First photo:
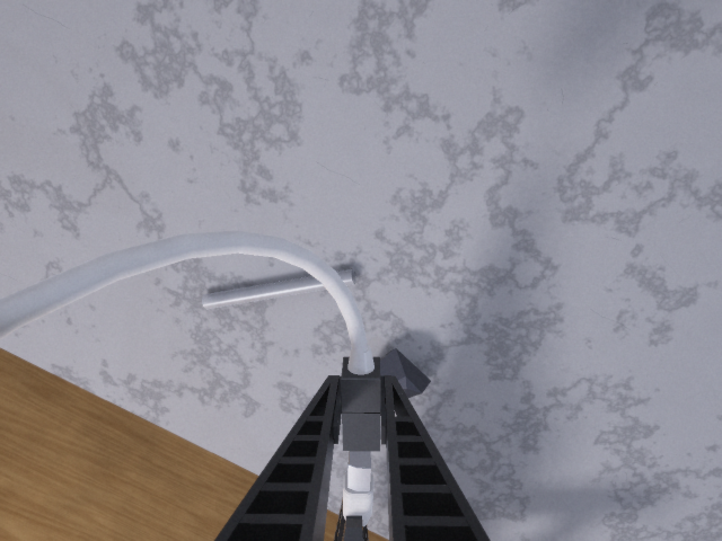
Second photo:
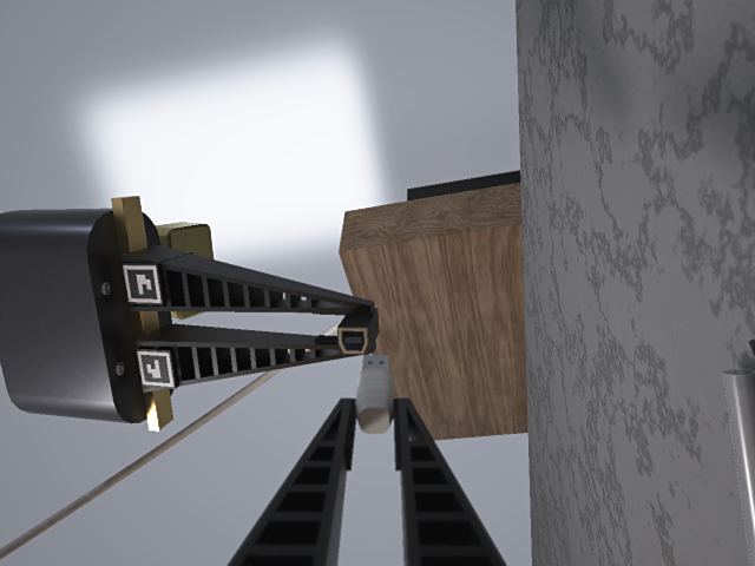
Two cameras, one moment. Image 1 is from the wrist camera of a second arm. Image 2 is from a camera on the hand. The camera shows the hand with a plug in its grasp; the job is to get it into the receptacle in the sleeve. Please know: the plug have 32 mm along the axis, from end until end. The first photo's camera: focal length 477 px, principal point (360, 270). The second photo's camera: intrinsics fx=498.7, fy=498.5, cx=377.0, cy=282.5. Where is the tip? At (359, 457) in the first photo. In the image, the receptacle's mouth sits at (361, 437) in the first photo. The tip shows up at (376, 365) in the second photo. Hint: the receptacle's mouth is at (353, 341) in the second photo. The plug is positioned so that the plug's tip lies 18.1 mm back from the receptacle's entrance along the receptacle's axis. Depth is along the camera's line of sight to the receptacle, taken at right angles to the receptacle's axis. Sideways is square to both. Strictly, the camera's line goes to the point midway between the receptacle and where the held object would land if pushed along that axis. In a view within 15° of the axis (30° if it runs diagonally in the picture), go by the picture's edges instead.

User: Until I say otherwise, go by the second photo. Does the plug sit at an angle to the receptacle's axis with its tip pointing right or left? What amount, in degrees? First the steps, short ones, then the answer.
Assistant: Tip at (376, 365)
30 mm back along its center line: (374, 416)
If it were straight, that would be at (358, 411)
The difference has a component of 17.0 px right
At about 3.84 px/mm, that's 17.0 / 3.84 = 4.4 mm
Its tail end leans asin(4.4 / 30) = 8° that way, so its tip points left
Answer: 8° left
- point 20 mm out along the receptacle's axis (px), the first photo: (362, 489)
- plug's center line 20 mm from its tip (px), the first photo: (357, 495)
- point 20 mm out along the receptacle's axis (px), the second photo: (340, 363)
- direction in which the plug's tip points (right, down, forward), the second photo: [0.01, -0.29, 0.96]
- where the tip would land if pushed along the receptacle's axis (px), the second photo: (384, 344)
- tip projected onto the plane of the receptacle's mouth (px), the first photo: (359, 412)
